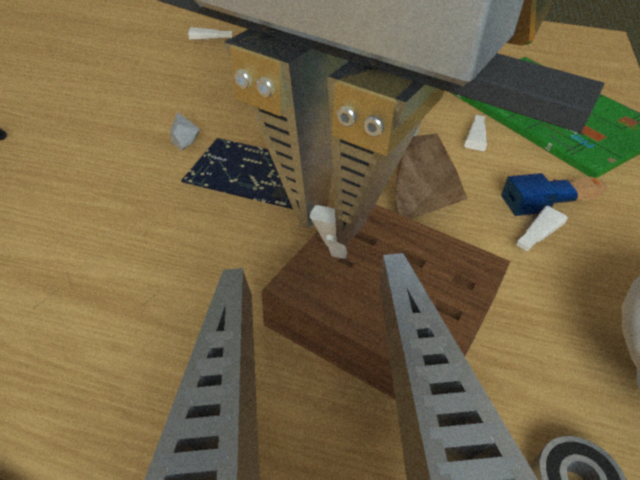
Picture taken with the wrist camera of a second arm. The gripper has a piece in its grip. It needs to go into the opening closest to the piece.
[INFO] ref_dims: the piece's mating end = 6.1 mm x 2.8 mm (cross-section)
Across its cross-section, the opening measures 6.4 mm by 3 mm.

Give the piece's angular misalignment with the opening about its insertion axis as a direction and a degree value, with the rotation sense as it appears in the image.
anticlockwise 14 deg
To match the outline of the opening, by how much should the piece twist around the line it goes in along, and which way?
Clockwise, 14°.
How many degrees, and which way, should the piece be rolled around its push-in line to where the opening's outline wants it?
14° clockwise.
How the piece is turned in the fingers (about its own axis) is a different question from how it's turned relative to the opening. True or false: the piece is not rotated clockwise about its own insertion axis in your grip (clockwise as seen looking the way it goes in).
True
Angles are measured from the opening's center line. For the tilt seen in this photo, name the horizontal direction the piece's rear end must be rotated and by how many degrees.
Right, 9°
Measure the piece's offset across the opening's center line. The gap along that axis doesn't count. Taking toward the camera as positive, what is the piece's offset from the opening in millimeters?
-2.8 mm
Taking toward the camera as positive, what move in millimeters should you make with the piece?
2.8 mm
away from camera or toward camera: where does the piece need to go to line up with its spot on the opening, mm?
toward camera, 2.8 mm
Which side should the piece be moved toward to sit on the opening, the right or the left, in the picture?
right
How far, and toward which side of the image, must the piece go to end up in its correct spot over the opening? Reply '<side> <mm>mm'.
right 3.1mm
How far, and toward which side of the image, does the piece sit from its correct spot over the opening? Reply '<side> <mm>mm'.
left 3.1mm
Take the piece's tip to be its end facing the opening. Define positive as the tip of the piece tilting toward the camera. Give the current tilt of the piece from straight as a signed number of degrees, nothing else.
-19
